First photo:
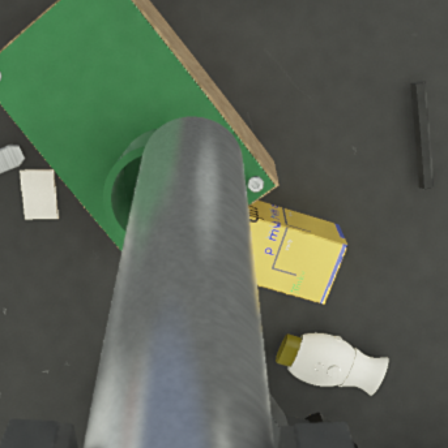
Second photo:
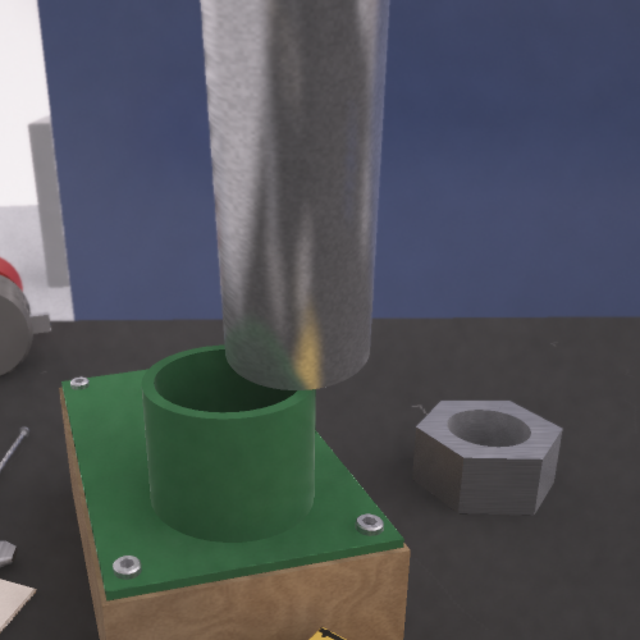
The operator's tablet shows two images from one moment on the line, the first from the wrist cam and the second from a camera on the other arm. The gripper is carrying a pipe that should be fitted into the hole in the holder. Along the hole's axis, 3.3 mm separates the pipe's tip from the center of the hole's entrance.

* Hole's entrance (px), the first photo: (159, 200)
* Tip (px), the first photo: (192, 163)
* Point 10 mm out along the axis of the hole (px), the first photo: (155, 209)
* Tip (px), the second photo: (296, 347)
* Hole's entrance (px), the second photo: (227, 378)
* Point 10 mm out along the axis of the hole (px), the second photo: (226, 337)
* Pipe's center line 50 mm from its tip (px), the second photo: (294, 136)
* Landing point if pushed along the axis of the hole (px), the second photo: (296, 360)
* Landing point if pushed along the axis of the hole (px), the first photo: (193, 161)

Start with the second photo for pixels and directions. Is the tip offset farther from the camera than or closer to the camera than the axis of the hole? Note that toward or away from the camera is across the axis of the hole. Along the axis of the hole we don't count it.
Farther

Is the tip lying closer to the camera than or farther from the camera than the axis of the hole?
Farther

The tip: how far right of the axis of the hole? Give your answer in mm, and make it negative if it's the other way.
+15.7

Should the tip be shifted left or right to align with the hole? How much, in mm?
Left, 15.7 mm

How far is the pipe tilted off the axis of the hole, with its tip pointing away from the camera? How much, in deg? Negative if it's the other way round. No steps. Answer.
+11

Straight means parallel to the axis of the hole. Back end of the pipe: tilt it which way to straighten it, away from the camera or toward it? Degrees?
Away from the camera, 11°

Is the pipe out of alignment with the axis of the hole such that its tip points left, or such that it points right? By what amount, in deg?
Right, 1°

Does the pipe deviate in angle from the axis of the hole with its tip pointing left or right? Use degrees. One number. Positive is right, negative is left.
+1

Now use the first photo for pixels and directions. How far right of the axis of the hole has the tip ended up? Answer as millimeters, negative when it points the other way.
+6.4
